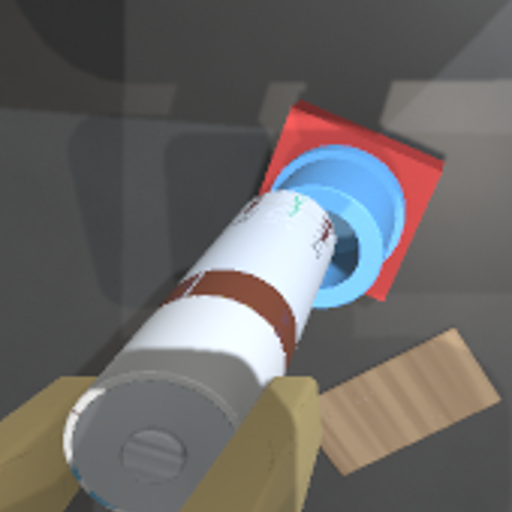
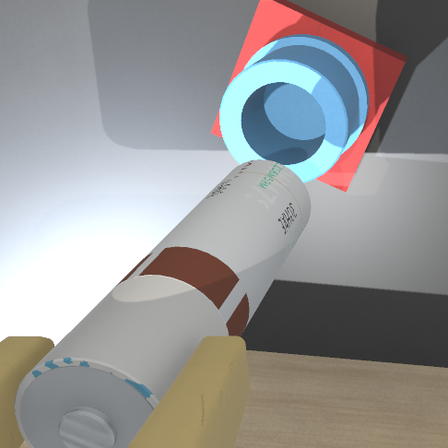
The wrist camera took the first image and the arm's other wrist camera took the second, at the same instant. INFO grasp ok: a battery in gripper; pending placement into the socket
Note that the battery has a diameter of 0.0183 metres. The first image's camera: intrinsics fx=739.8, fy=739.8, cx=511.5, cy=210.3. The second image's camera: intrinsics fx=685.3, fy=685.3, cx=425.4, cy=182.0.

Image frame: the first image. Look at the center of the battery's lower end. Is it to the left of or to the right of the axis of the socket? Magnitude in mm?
0.3 mm left

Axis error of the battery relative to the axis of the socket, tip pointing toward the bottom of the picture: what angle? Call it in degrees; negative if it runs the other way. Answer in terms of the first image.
2

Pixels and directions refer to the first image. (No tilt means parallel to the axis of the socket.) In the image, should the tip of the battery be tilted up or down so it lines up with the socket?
up

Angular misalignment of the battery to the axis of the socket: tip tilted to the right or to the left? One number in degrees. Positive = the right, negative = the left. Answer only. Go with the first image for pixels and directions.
-3

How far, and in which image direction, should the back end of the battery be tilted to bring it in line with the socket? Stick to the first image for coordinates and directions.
3° to the left

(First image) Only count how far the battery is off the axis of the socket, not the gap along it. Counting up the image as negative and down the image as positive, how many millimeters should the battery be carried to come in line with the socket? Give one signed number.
+10.8 mm

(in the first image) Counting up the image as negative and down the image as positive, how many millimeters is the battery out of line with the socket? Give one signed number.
-10.8 mm
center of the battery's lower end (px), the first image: (285, 237)
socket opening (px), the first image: (316, 249)
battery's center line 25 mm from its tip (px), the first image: (252, 292)
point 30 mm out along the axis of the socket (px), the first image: (278, 314)
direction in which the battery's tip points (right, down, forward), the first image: [-0.09, -0.31, 0.95]
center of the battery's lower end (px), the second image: (266, 202)
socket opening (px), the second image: (283, 124)
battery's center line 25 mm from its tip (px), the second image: (221, 260)
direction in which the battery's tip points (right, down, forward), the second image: [0.09, -0.36, 0.93]
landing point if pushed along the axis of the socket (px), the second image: (287, 170)
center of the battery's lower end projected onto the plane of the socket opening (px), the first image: (310, 202)

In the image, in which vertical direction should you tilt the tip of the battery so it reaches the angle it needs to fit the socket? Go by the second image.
Down

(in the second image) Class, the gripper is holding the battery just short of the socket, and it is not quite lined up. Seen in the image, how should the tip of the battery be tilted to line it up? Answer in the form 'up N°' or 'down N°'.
down 2°
